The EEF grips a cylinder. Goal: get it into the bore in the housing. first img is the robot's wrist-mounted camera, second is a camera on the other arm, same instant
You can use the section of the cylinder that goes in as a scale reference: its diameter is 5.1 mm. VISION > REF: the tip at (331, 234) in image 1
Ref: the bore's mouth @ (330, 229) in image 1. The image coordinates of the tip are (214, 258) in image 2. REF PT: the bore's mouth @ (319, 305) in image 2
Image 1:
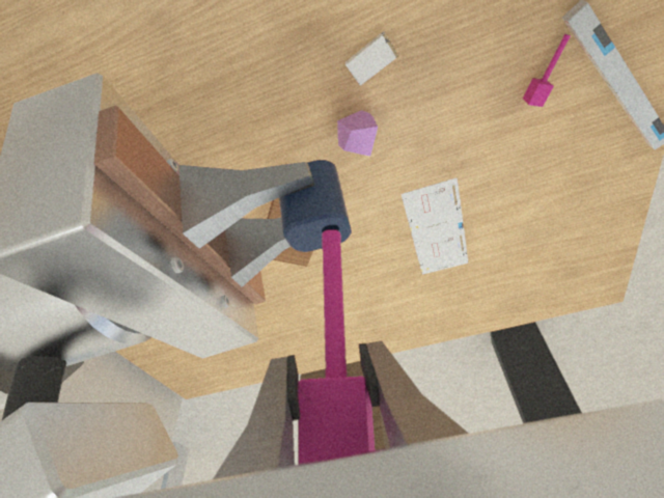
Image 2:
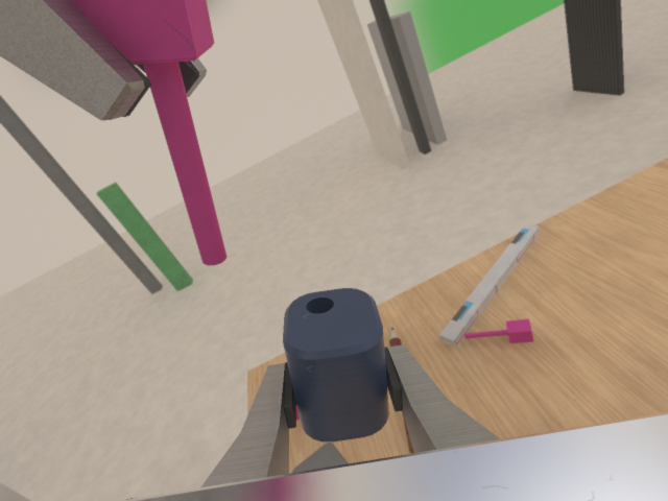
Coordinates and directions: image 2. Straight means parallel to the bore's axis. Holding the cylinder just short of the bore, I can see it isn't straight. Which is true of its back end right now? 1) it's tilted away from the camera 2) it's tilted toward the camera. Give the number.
2
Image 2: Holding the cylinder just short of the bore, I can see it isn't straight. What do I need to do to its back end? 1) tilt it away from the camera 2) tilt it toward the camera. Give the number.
1
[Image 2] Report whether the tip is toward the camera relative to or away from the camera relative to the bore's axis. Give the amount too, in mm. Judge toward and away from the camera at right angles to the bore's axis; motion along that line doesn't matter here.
5.4 mm away
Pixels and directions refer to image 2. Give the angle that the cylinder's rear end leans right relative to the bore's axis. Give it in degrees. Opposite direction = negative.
2
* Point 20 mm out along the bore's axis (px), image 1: (341, 282)
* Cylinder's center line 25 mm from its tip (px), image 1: (334, 323)
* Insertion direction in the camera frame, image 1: [-0.17, -0.86, 0.49]
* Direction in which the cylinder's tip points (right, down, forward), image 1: [-0.03, -0.91, 0.41]
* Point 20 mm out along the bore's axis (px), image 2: (306, 223)
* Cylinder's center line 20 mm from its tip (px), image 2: (190, 169)
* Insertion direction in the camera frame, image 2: [0.12, 0.89, 0.45]
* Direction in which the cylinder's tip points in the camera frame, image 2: [0.04, 0.81, 0.58]
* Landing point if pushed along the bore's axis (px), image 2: (230, 313)
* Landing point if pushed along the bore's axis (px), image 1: (323, 193)
